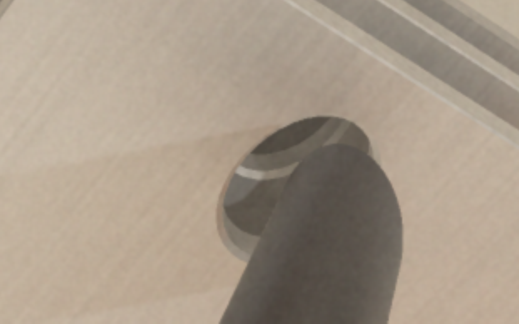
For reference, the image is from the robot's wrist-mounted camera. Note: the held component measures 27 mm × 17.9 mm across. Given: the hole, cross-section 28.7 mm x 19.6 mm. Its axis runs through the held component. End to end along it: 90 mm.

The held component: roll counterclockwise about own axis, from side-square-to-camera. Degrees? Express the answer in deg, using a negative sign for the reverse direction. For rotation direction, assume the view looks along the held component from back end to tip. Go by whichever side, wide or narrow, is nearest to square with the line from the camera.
15
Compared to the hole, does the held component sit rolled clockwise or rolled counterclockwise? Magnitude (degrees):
Counterclockwise, 35°
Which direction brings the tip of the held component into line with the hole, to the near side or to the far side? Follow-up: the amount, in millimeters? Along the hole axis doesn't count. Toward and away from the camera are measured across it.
Far side, 3 mm
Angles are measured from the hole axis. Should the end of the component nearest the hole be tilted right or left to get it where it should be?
left
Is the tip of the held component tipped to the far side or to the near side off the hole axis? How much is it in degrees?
Far side, 15°
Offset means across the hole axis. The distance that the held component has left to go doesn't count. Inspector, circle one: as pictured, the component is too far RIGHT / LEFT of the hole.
Right
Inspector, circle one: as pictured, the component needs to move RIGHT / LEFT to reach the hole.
Left
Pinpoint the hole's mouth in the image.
(297, 192)
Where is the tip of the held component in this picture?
(340, 232)
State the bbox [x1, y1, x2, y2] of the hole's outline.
[222, 119, 374, 261]
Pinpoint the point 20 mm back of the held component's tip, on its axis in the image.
(316, 301)
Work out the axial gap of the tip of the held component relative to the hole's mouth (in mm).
15 mm
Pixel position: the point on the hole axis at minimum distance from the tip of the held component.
(305, 257)
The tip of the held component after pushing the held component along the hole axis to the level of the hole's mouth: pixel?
(329, 169)
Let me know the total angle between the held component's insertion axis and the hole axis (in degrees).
20°
